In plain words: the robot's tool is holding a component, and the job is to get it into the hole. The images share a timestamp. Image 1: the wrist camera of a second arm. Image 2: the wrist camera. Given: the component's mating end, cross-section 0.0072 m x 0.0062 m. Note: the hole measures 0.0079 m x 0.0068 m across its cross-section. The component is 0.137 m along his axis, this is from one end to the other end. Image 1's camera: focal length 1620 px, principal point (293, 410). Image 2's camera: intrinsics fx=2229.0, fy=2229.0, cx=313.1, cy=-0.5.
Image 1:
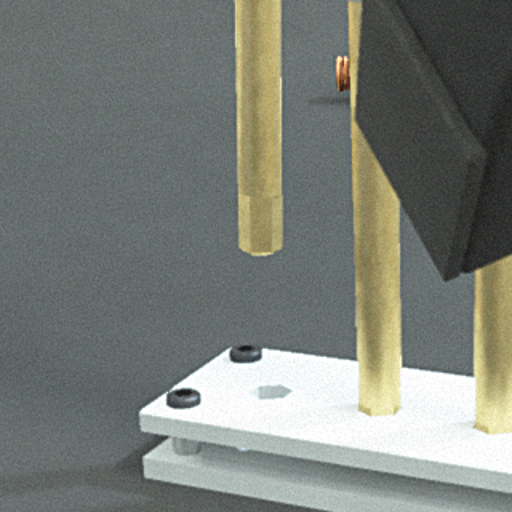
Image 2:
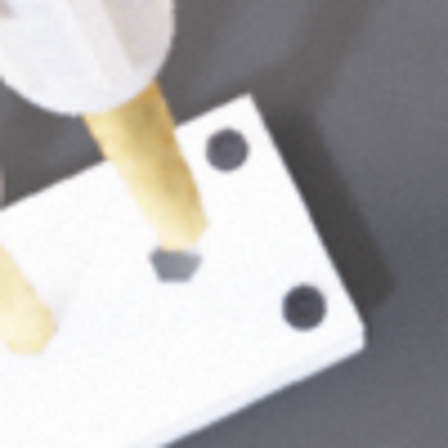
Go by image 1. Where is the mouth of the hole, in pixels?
(270, 392)

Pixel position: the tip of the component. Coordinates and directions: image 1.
(260, 250)

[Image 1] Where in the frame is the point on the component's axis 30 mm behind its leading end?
(258, 68)

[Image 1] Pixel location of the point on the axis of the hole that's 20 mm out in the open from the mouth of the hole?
(265, 280)

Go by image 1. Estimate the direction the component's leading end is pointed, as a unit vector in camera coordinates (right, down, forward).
[0.00, 0.92, 0.39]

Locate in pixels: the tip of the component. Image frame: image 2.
(181, 222)

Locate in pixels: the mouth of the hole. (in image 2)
(175, 257)

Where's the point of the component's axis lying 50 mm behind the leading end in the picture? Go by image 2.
(126, 113)

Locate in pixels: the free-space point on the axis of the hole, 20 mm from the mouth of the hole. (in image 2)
(162, 220)

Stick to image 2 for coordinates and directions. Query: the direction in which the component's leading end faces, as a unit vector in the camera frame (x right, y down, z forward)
[0.05, 0.30, 0.95]

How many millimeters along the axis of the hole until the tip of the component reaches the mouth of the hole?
24 mm

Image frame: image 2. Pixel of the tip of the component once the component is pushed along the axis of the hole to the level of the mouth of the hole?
(196, 267)

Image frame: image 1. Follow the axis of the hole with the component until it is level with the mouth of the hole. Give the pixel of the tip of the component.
(267, 386)

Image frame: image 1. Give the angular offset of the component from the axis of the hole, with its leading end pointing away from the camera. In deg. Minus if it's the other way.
0

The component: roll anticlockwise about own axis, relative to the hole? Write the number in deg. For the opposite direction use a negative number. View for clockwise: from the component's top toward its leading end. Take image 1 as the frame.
-1

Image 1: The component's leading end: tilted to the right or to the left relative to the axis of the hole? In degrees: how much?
Left, 2°

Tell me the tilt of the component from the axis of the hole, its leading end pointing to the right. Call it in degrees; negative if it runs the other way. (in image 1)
-2

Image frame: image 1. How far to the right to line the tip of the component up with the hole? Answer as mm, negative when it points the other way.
1

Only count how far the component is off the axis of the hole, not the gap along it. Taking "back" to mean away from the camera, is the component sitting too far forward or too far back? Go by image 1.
too far back

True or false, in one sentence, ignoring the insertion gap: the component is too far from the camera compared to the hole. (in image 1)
True, it is too far from the camera.

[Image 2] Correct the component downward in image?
No

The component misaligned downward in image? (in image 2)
Yes
